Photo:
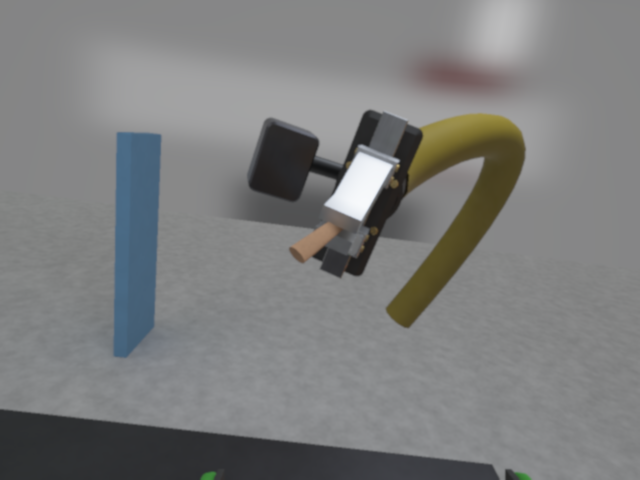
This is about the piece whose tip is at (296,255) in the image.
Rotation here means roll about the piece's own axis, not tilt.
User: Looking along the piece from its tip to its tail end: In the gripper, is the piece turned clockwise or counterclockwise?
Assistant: Clockwise
